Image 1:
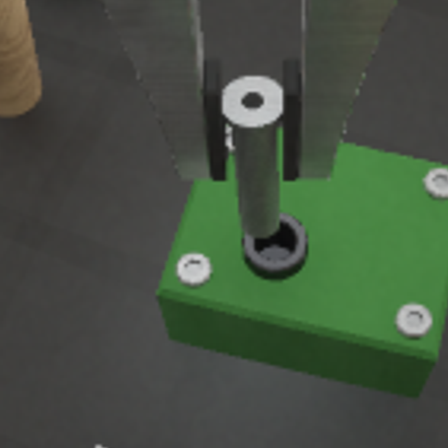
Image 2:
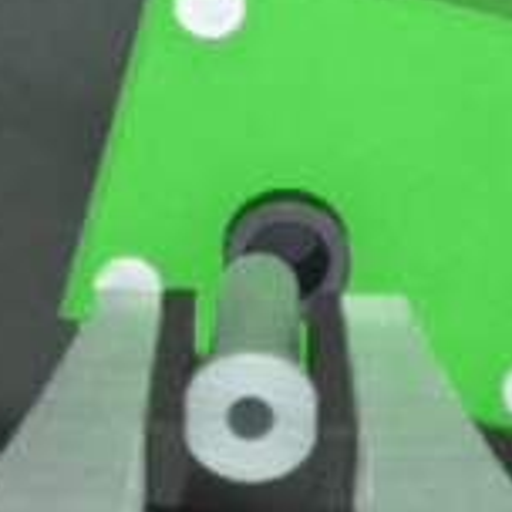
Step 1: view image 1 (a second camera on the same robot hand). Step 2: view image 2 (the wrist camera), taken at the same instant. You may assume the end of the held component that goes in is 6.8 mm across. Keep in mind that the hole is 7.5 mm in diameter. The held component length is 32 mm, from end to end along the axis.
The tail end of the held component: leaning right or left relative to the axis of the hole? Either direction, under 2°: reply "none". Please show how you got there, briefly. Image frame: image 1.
Leading end at (259, 221)
30 mm back along its center line: (253, 109)
If it were straight, that would be at (257, 125)
The difference has a component of 4.0 px left
At about 7.1 px/mm, that's 4.0 / 7.1 = 0.6 mm
Its tail end leans asin(0.6 / 30) = 1° that way, so its leading end points right
=> none

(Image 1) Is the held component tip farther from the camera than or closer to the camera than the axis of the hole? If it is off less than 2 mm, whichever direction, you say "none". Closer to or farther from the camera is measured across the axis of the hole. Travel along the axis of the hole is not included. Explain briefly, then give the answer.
Image 1: leading end at (259, 221), hole at (275, 240)
Image 2: leading end at (258, 291), hole at (286, 264)
Let g be the gap along the axis, d the offset away from image 1's camera, and s the offset to the right in image 1
s ≈ -2.5 mm
In image 1 it looks 3.1 mm out along the axis: 0.43 g + 0.9 d + 0.02 s = 3.1
In image 2 it looks 2.1 mm out along the axis: 0.34 g - 0.94 d + 0.07 s = 2.1
Solving: g = 7.1 mm, d = 0.1 mm
=> none

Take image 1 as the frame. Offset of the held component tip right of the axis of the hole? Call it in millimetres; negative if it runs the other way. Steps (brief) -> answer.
Leading end at (259, 221), hole at (275, 240)
Gap along the axis ≈ 7.1 mm
Pushed straight in, it lands at (260, 239)
Its miss has a component of 14.7 px left
Scale that way ≈ 5.75 px/mm
Offset = 14.7 / 5.75 = 2.6 mm
=> -2.6

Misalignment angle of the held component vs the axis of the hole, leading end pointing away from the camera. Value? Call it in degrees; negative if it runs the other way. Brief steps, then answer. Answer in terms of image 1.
Leading end at (259, 221)
30 mm back along its center line: (253, 109)
If it were straight, that would be at (257, 125)
The difference has a component of 16.8 px farther from the camera
At about 5.97 px/mm, that's 16.8 / 5.97 = 2.8 mm
Its tail end leans asin(2.8 / 30) = 5° that way, so its leading end points closer to the camera
=> -5
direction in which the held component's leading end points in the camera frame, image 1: [0.02, 0.56, 0.83]
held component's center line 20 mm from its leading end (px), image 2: (253, 363)
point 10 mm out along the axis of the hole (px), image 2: (288, 305)
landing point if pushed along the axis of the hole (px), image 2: (257, 262)

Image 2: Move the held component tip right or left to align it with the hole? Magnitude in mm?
2.5 mm right

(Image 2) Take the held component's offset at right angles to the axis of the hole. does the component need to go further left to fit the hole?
no
